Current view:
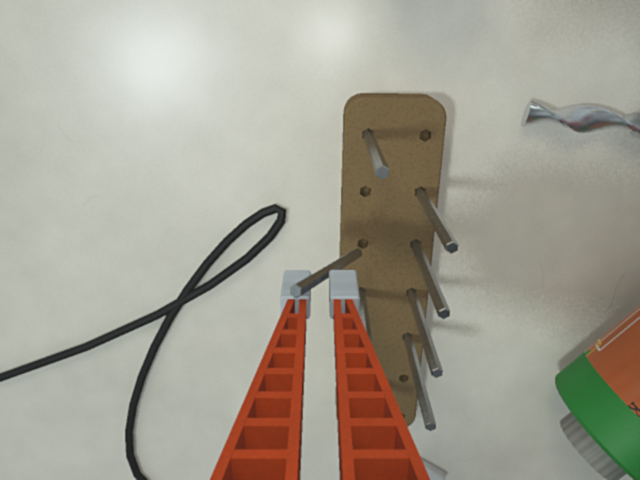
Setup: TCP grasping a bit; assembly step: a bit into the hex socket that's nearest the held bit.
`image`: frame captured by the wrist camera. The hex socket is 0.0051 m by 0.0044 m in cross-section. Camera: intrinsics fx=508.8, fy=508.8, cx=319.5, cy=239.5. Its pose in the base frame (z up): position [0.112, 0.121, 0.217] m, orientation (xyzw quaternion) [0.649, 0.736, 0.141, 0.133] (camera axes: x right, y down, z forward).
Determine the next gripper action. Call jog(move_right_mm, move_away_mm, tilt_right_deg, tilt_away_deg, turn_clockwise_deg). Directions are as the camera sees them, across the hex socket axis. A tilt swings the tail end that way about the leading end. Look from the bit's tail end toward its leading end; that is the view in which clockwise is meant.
jog(2.7, 2.0, 18, 16, 1)
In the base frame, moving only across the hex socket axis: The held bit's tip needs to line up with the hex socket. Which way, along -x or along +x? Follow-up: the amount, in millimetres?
1.1 mm +x
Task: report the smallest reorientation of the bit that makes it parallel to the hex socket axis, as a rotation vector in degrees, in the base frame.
[-22, 10, 0]
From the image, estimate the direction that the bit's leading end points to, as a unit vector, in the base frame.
[0.17, 0.37, -0.92]
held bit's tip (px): [357, 252]
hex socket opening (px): [362, 243]
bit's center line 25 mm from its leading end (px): [337, 265]
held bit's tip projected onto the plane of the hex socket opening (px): [356, 240]
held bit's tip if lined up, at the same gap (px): [365, 256]
